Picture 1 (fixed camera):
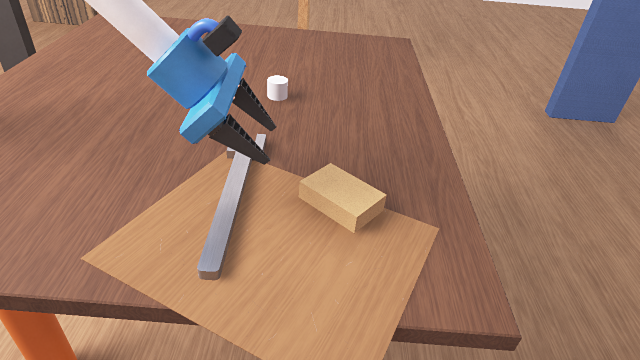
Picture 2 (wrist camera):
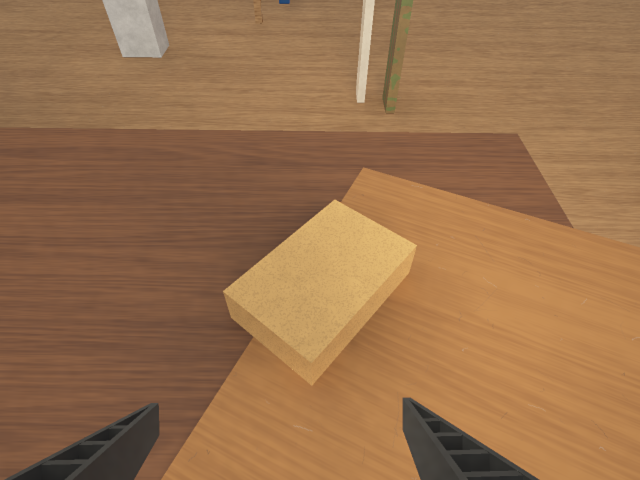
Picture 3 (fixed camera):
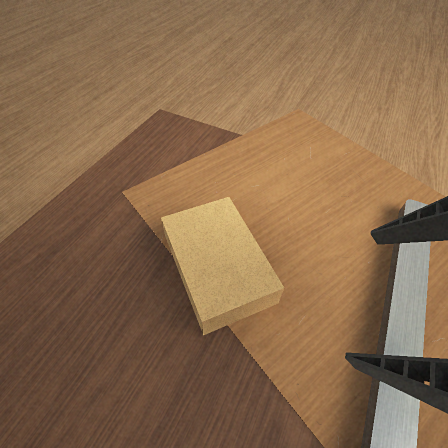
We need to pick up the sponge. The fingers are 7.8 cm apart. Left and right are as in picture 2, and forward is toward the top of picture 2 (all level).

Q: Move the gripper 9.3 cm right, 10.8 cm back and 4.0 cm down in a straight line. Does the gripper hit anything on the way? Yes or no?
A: No
